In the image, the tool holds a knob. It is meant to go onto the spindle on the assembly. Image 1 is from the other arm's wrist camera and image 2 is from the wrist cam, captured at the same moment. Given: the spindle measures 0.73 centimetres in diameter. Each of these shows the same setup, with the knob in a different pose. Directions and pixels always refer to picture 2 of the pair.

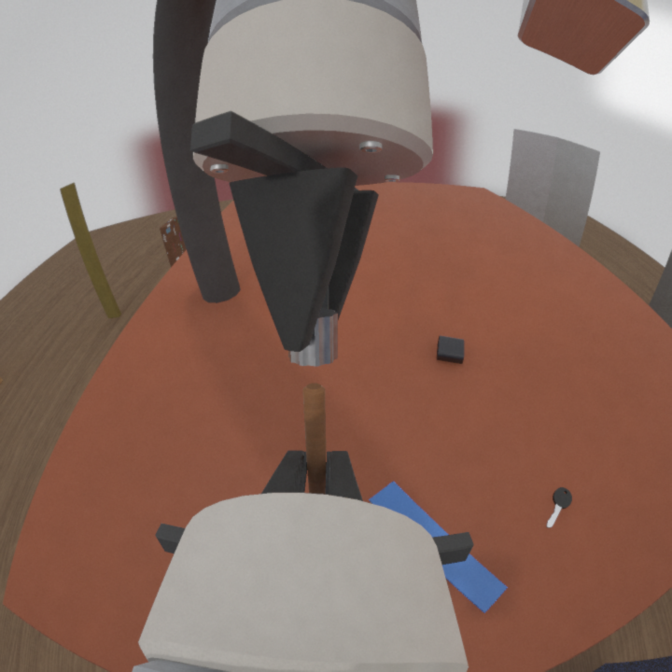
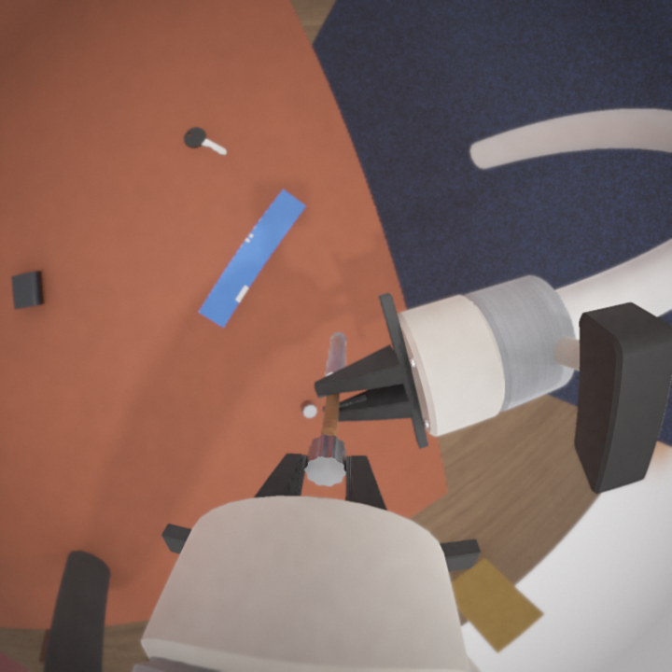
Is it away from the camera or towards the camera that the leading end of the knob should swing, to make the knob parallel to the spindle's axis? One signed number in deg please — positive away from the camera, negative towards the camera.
0
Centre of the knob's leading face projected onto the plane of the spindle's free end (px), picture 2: (329, 435)

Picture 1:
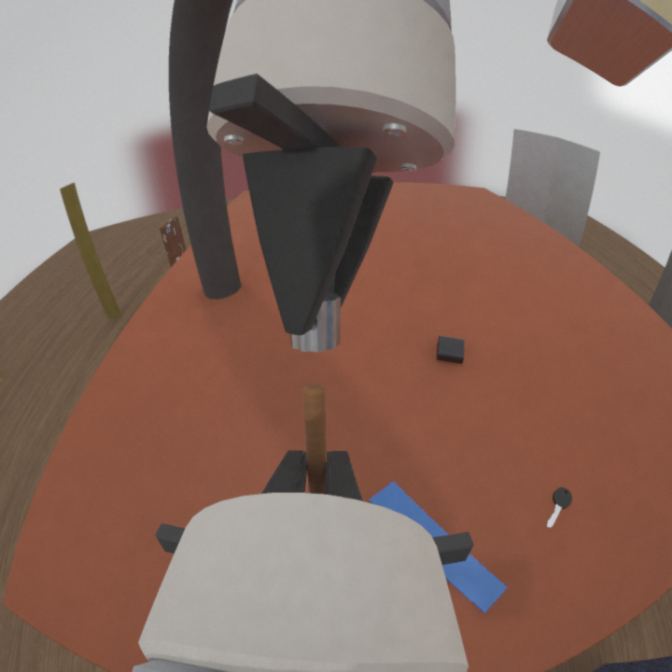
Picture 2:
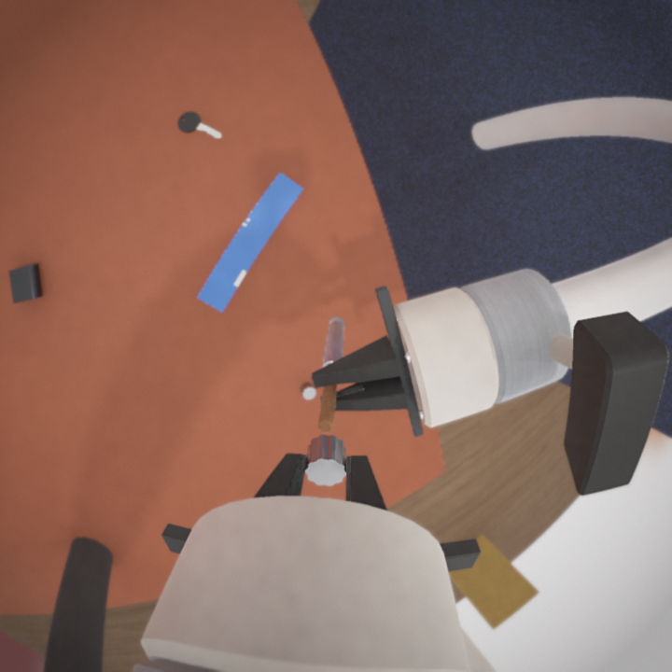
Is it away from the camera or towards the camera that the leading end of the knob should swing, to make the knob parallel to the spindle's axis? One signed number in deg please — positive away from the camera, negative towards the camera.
-1
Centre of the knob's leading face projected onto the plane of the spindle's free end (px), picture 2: (328, 425)

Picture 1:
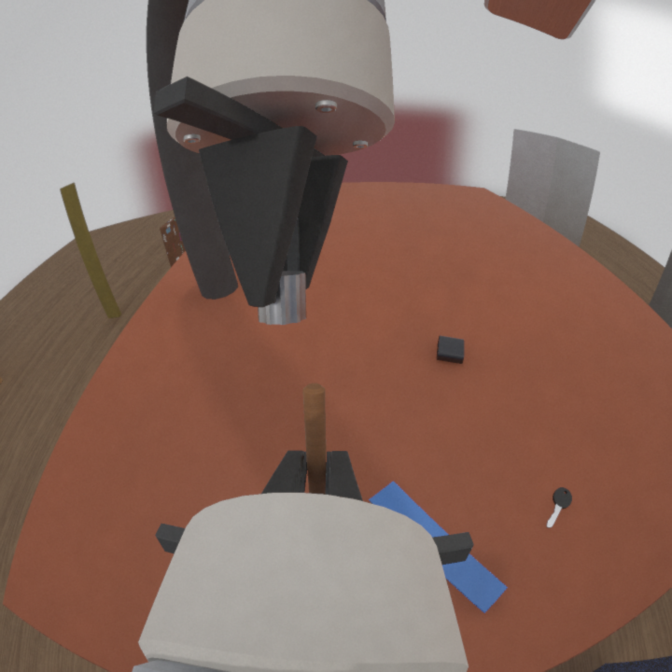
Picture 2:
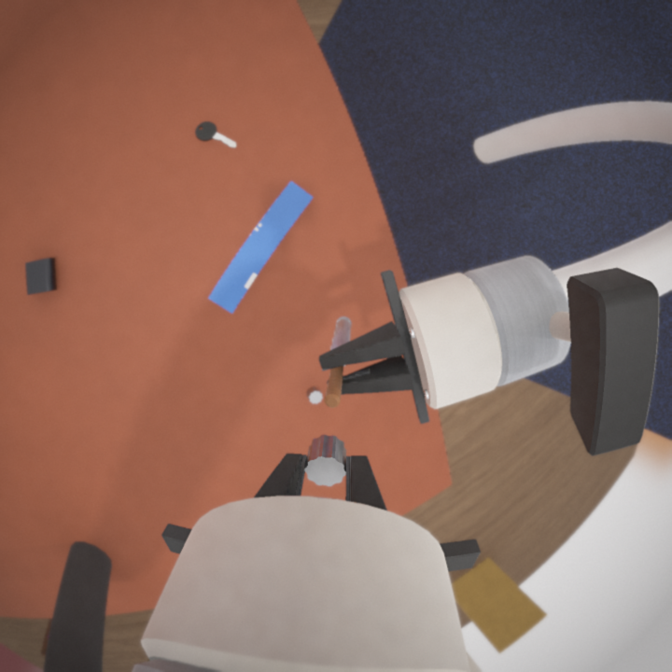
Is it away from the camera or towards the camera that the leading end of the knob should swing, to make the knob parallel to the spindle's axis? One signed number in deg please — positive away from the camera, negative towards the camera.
0
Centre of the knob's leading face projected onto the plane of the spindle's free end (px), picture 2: (331, 421)
